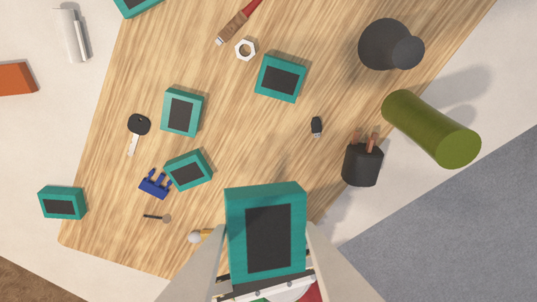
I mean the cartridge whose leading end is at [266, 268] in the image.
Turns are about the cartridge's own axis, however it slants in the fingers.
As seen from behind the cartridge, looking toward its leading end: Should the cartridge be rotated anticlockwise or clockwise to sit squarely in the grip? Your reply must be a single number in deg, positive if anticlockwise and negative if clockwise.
-12.2
